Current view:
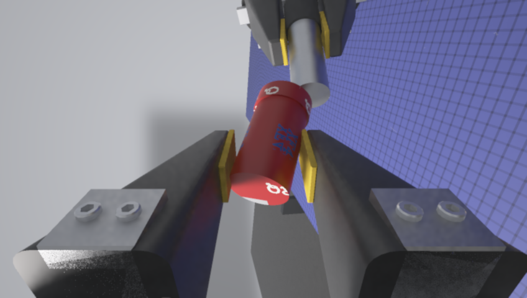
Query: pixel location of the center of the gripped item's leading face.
x=285, y=101

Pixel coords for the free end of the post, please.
x=310, y=96

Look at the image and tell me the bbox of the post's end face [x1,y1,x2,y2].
[291, 82, 330, 108]

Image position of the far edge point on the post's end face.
x=310, y=108

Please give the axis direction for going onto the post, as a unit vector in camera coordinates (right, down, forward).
[0.00, -0.87, 0.50]

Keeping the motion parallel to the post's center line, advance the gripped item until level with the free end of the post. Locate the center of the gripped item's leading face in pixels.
x=284, y=93

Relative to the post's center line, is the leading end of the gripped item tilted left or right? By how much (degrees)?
Right, 14°

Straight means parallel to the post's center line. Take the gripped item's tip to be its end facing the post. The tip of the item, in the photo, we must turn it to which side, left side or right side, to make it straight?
left

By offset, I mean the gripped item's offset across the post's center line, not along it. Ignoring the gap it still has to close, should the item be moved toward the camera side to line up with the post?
No

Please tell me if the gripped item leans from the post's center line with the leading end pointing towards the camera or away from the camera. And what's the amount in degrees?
Away, 8°

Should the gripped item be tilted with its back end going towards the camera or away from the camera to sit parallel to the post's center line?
Away

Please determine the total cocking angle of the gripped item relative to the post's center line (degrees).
16°
